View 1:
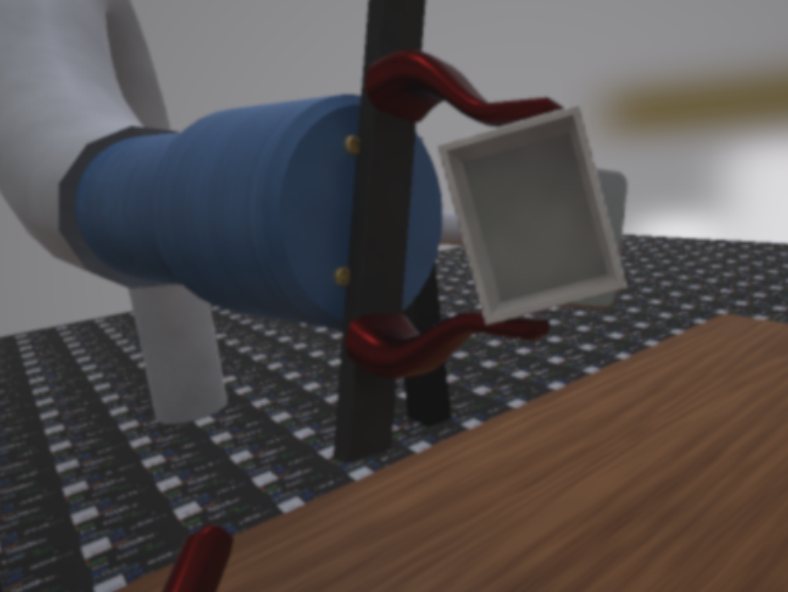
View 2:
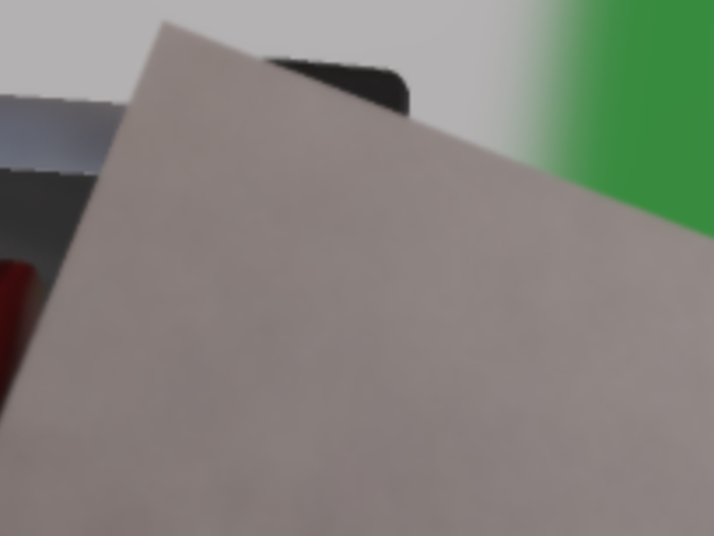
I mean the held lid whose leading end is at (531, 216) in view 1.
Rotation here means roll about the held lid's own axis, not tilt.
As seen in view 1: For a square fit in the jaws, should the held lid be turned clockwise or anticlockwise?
clockwise
